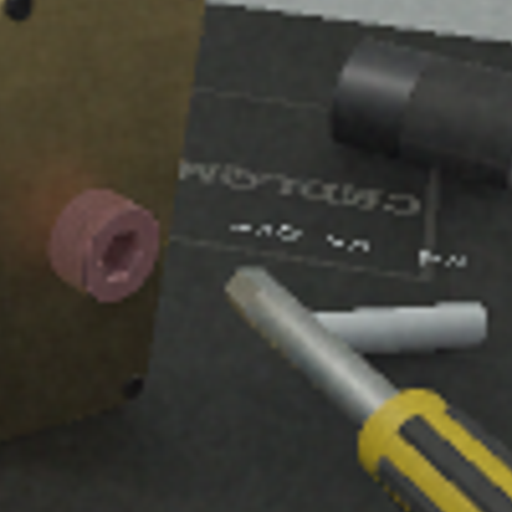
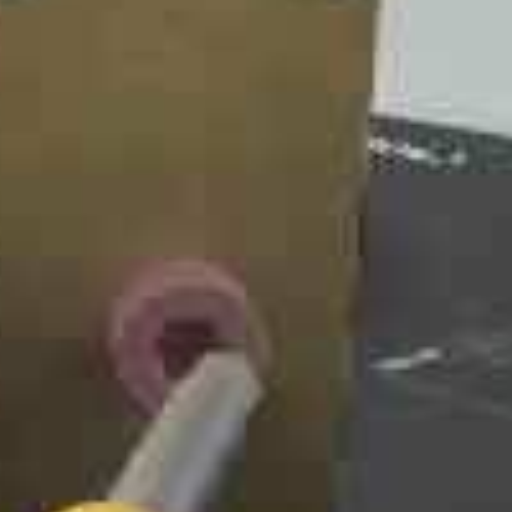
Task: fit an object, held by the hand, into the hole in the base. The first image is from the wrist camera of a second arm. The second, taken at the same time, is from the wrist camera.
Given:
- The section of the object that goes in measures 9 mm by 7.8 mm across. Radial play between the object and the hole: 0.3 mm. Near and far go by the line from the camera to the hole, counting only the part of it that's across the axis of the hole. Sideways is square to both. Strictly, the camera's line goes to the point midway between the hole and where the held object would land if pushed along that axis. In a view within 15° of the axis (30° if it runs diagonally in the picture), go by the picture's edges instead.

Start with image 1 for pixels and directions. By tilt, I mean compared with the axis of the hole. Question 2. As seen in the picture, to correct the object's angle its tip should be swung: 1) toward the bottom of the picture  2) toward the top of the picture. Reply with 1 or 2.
1
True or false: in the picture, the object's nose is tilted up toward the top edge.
True
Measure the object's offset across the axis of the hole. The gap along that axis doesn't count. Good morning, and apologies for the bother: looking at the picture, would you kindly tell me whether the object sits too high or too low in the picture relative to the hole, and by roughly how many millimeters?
Too high, by 6 mm
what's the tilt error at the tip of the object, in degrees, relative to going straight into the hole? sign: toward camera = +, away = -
-14°
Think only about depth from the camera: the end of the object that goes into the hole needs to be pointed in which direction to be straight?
Toward the camera
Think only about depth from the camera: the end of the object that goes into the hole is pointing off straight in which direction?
Away from the camera
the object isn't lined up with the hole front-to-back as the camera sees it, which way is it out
forward, toward the camera
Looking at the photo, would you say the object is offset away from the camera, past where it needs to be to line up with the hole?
No
